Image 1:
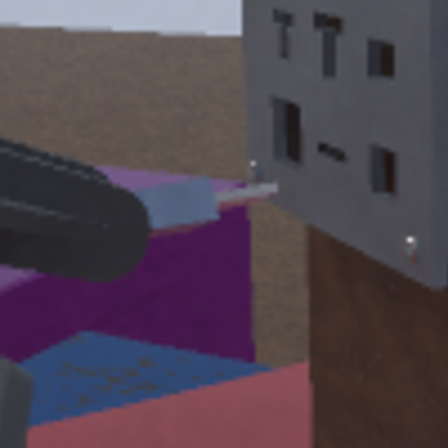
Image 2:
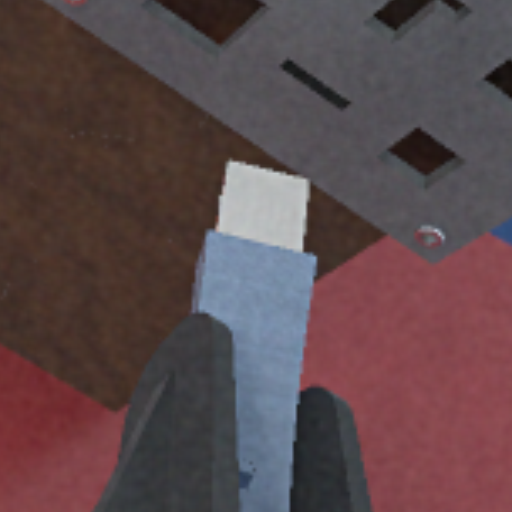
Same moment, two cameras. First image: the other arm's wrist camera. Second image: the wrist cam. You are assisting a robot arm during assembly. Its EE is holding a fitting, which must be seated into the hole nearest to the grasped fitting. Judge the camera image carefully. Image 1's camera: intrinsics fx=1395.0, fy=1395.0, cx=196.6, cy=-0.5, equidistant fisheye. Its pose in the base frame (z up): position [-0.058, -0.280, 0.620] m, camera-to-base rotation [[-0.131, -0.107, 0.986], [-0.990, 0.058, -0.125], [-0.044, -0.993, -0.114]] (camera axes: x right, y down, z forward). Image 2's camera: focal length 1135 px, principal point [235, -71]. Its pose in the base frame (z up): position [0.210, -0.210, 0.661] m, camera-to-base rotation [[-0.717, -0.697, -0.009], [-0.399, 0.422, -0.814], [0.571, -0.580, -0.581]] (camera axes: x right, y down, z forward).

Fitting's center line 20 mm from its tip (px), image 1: [164, 210]
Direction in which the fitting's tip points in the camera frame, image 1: [0.89, -0.09, 0.45]
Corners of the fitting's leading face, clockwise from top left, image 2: [231, 160], [307, 179], [304, 187], [228, 168]
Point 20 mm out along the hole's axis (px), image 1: [231, 166]
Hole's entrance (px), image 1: [331, 152]
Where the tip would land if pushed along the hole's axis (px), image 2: [286, 103]
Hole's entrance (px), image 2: [315, 85]
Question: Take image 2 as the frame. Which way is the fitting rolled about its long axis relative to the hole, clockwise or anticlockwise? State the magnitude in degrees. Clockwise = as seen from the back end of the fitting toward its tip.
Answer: Anticlockwise, 23°
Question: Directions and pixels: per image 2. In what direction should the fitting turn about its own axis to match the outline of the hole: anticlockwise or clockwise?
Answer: Clockwise
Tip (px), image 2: [267, 173]
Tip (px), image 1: [264, 192]
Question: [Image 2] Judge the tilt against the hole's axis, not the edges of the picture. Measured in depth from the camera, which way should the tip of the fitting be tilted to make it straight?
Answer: Away from the camera
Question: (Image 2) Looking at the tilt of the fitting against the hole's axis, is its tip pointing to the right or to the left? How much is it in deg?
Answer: Left, 5°
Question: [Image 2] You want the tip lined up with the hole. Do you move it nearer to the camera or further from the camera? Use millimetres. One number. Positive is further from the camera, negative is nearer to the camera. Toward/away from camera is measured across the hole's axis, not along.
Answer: -5
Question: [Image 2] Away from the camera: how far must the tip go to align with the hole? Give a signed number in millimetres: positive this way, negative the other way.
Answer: -5
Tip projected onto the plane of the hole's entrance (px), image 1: [330, 182]
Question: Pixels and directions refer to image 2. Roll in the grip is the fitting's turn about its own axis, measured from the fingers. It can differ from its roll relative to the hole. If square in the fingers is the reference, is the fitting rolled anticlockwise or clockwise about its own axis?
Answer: Anticlockwise
